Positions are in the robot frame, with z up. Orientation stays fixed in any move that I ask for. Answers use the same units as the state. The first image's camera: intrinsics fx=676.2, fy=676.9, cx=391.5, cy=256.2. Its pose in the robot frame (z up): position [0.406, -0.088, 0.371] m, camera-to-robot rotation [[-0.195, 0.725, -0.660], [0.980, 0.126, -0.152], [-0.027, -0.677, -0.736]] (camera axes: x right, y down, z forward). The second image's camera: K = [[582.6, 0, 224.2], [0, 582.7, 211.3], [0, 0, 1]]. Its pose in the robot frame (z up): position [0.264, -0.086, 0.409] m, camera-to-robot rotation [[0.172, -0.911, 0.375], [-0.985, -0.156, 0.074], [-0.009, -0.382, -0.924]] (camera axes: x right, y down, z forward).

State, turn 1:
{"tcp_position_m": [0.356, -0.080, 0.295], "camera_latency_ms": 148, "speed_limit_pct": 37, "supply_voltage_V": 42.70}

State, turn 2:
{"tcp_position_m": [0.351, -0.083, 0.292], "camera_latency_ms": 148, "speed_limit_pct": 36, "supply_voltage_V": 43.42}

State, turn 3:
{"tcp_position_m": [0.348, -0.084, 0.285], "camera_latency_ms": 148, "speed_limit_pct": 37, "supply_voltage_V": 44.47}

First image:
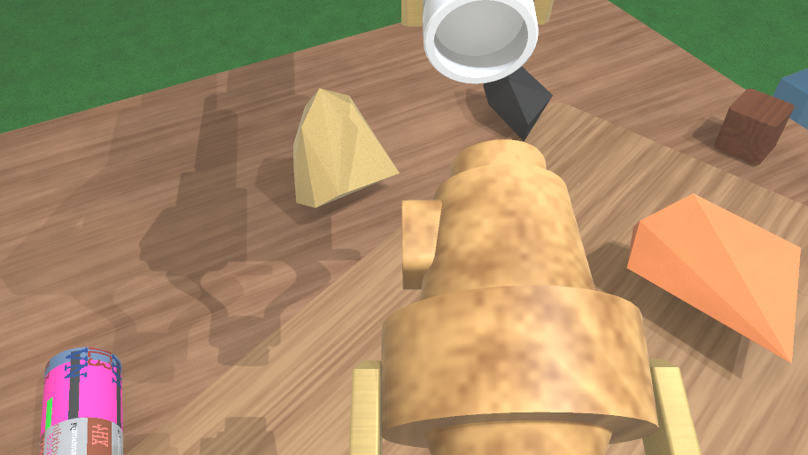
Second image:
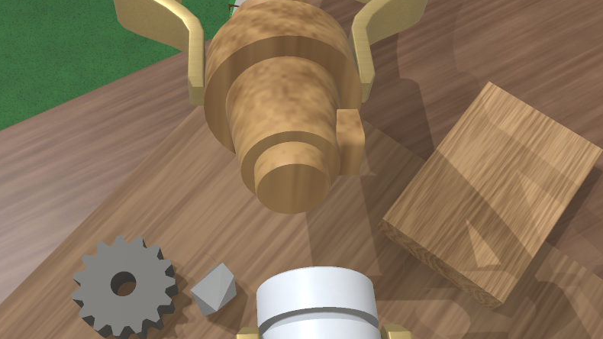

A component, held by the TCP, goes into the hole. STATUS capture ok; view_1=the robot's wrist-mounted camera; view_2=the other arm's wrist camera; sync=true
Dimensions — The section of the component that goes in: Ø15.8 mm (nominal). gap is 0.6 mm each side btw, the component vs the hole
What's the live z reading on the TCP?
0.285

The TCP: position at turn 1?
[0.356, -0.080, 0.295]

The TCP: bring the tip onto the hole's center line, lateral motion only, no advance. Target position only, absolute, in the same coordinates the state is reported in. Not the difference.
[0.349, -0.085, 0.290]
